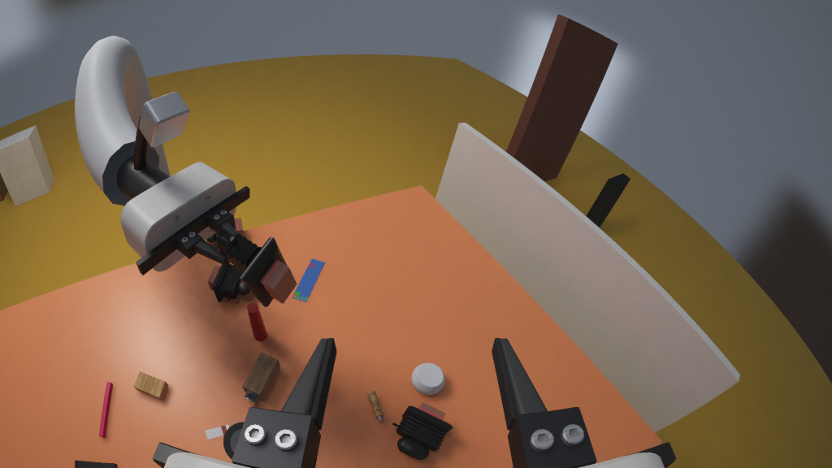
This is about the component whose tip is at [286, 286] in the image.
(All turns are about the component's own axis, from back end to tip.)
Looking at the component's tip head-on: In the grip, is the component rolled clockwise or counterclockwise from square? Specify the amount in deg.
counterclockwise, 21.2°

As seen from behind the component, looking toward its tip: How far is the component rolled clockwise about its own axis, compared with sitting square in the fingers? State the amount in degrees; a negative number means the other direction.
21.2

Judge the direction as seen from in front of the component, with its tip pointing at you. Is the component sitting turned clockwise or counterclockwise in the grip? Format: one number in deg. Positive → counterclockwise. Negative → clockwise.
21.2

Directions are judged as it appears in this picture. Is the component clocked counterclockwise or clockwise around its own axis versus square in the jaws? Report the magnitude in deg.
counterclockwise, 21.2°
